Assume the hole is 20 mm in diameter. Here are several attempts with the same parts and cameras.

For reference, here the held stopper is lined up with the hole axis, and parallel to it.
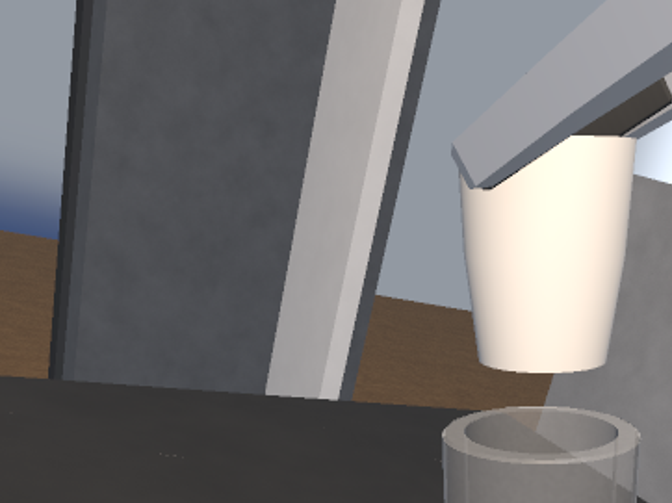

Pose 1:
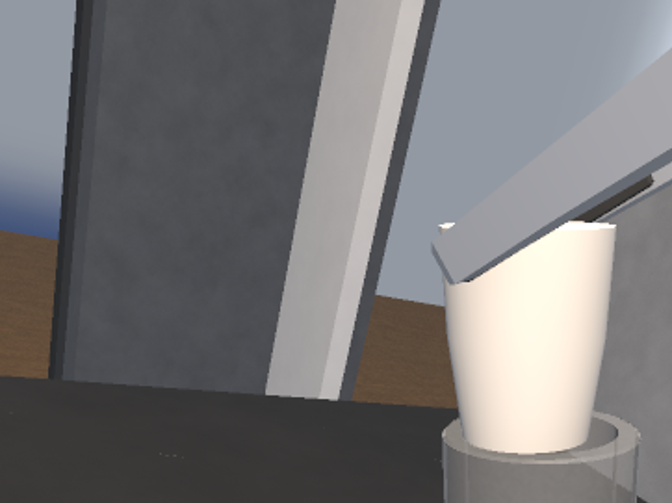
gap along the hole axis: 0.1 mm

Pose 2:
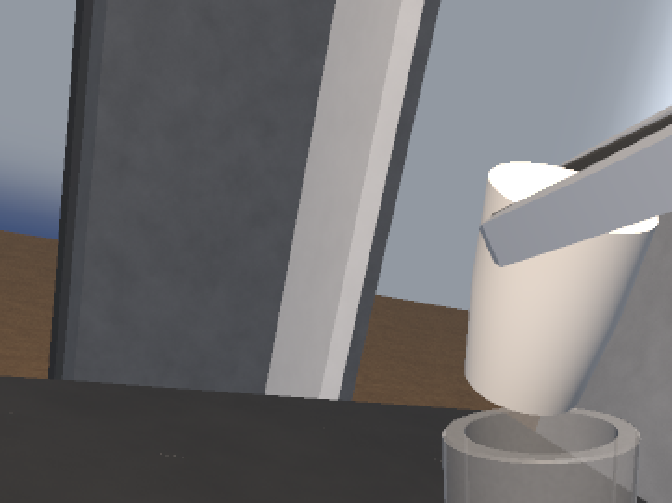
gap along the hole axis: 4.9 mm

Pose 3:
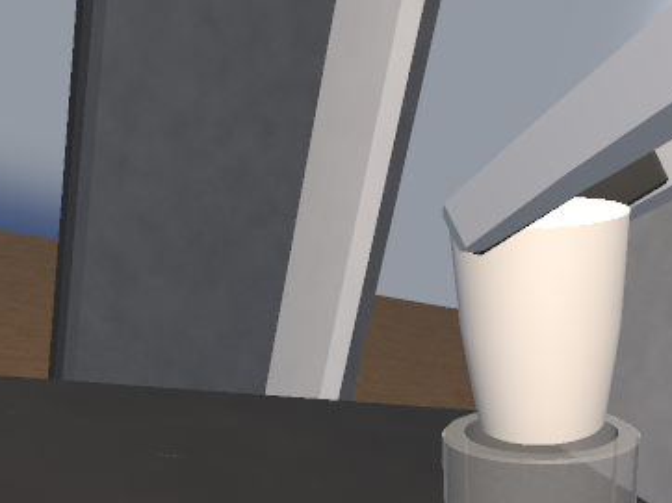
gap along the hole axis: 1.9 mm

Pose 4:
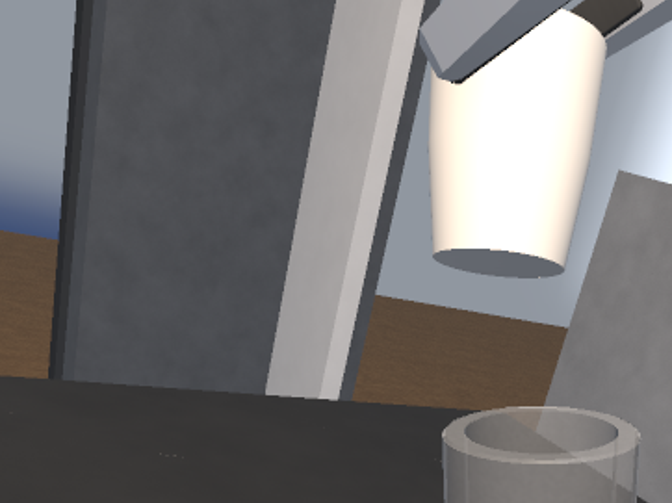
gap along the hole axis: 20.5 mm

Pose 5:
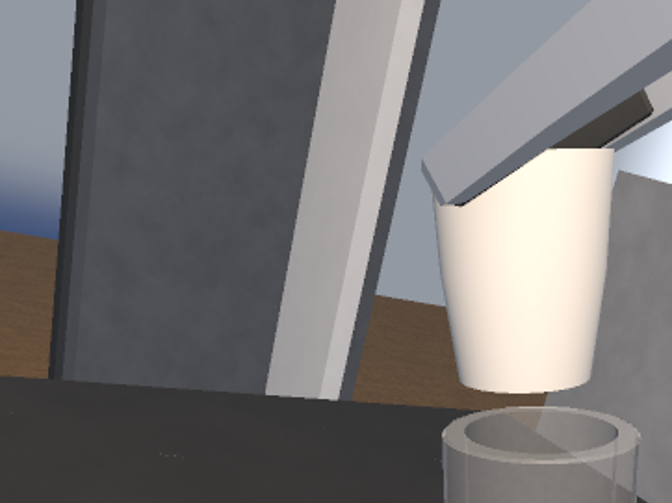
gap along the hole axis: 7.8 mm

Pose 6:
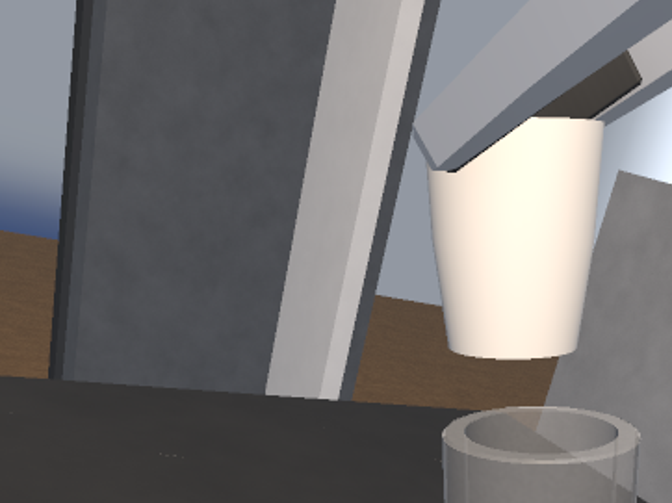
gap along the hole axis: 10.8 mm

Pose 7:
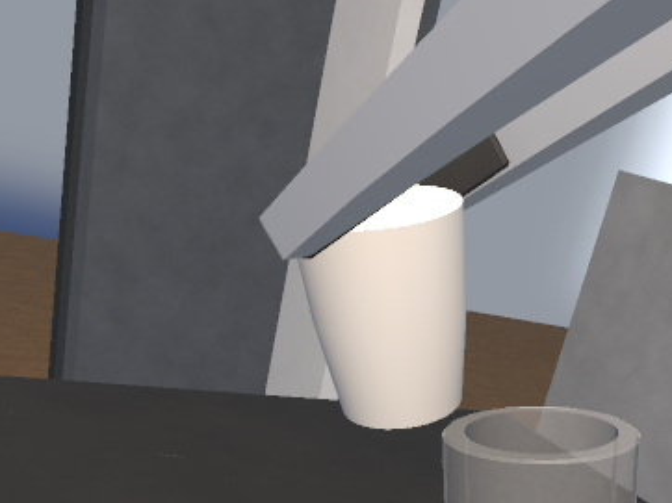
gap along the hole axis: 2.8 mm
